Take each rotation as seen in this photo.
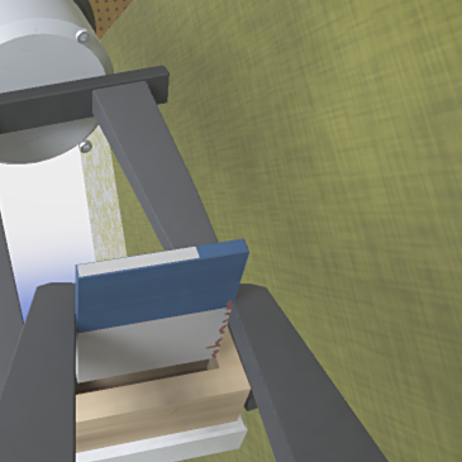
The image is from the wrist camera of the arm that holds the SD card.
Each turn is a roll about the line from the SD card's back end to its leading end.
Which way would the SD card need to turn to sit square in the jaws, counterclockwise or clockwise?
clockwise
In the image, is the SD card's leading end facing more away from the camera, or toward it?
away
